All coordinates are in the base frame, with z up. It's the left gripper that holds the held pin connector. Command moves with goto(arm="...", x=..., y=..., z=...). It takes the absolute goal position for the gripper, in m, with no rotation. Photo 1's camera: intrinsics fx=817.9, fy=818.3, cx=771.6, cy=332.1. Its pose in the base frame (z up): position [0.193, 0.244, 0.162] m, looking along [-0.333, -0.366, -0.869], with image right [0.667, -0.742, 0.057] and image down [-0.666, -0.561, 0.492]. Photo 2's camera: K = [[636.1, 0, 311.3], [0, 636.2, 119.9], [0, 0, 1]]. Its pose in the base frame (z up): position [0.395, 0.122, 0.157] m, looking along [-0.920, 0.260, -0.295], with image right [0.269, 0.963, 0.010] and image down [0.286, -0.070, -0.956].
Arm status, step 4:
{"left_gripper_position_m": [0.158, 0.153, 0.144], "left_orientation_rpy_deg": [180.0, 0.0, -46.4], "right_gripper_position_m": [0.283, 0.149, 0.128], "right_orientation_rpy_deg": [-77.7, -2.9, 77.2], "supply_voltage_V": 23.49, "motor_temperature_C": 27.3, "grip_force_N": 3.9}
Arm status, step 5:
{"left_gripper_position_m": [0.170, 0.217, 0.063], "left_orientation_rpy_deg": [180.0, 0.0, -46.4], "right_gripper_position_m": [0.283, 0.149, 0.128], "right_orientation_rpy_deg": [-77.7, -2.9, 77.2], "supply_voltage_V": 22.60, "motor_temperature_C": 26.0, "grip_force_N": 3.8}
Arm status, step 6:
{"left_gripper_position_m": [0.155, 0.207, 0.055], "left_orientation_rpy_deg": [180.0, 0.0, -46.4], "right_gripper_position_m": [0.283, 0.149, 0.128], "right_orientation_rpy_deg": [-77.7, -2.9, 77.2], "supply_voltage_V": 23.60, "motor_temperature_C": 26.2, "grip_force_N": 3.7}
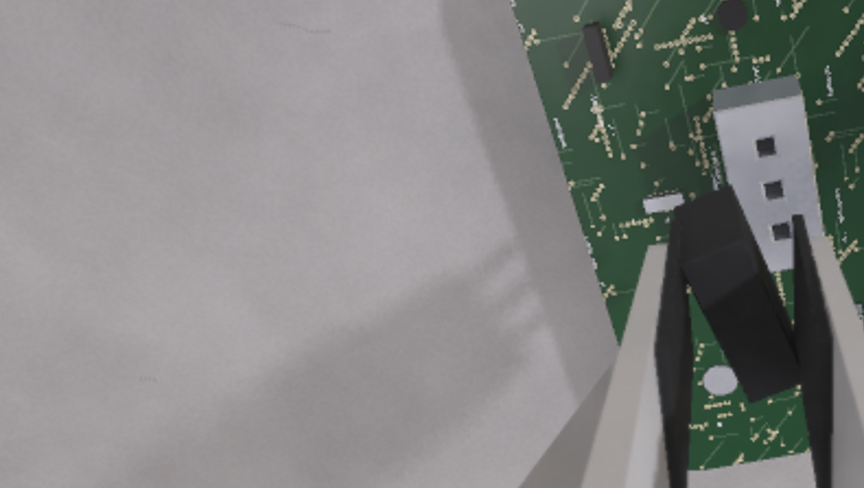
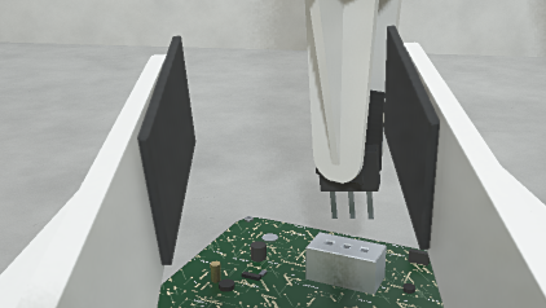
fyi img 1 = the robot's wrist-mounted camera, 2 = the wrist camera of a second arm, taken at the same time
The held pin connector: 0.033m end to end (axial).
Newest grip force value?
3.7 N
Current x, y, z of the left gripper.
[0.155, 0.207, 0.055]
